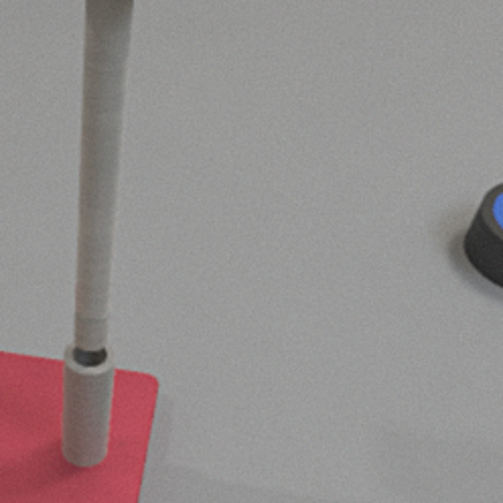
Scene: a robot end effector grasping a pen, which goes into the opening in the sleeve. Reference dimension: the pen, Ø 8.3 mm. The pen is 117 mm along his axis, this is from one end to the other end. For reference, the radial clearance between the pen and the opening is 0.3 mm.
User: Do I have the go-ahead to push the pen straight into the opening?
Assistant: Yes. It's lined up and straight, so slide it straight in.
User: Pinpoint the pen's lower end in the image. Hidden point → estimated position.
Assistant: x=90, y=342
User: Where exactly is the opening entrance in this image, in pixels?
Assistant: x=89, y=354
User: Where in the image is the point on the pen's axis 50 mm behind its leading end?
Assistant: x=100, y=162
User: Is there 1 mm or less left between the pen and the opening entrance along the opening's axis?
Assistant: no
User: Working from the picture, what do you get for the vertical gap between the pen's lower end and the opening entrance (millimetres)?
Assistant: 4.3 mm
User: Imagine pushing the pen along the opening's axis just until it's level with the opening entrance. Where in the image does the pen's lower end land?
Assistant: x=89, y=354
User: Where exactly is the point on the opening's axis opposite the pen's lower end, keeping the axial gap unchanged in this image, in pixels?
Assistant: x=90, y=342
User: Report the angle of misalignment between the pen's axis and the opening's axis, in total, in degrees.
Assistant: 0°
